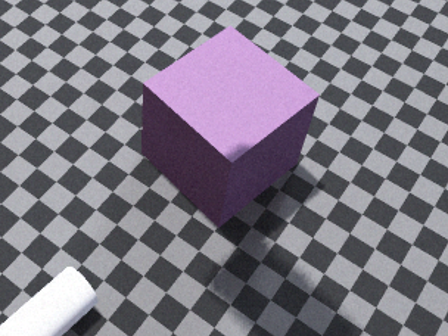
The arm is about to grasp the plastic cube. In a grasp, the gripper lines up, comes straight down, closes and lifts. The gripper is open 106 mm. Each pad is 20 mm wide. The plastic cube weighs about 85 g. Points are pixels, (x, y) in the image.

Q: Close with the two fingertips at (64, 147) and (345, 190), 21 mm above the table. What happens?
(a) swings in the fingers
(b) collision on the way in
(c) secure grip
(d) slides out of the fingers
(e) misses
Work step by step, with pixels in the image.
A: Way in: clear.
The fingers overlap it by 25 mm from their tips.
They meet a corner or a slope.
That's too steep for friction to hold.
Answer: d
